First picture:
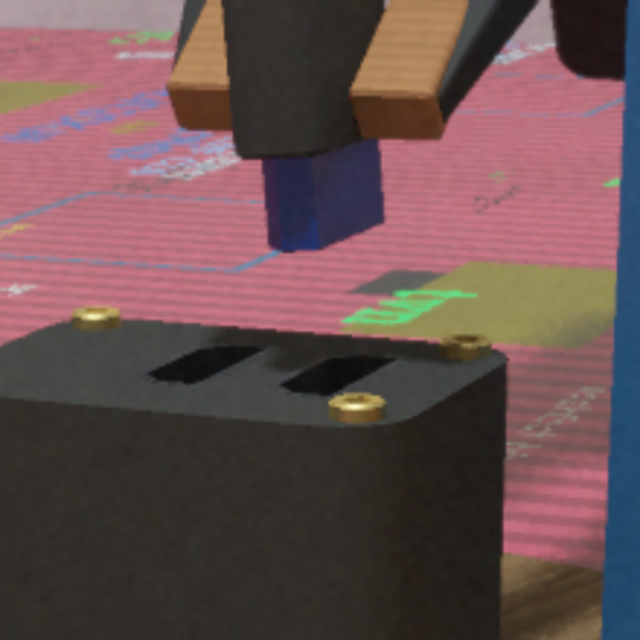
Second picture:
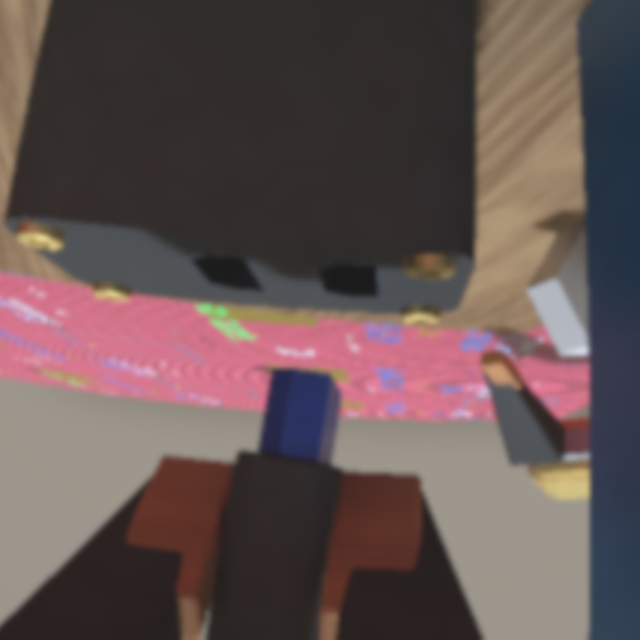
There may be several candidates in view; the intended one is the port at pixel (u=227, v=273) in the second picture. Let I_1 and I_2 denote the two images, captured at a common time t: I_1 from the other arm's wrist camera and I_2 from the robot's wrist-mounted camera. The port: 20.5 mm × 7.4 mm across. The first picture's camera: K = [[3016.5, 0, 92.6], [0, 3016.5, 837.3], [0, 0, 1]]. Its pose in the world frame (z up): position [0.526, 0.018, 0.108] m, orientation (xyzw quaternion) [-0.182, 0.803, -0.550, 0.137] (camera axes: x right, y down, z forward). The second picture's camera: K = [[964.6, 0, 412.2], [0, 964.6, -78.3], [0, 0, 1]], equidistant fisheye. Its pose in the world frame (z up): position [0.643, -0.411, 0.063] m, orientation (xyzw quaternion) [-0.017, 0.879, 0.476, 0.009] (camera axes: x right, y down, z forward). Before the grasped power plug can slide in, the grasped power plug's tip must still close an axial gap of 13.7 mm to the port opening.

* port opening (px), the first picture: [203, 363]
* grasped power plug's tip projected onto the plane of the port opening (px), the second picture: [315, 270]
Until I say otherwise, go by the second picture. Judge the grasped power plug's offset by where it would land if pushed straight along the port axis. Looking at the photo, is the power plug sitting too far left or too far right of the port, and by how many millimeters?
Too far right, 11.1 mm
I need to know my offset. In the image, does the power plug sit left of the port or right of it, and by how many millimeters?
Right of it, 11.1 mm
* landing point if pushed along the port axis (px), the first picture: [322, 361]
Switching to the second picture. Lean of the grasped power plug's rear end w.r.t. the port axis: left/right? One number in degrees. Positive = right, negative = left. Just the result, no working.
-5
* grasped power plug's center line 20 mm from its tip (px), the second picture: [282, 538]
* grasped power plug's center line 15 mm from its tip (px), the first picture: [312, 99]
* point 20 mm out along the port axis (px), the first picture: [201, 182]
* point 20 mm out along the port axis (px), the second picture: [214, 424]
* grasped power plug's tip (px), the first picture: [323, 238]
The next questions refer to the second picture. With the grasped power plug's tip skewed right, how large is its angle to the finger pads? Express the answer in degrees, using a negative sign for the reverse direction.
5
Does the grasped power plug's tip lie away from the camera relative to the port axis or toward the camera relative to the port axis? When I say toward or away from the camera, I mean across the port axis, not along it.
toward
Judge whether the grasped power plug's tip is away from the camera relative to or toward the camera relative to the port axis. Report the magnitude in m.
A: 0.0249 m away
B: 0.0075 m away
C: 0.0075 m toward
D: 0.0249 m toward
C
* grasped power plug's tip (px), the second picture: [308, 378]
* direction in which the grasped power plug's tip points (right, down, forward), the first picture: [0.10, 0.95, 0.31]
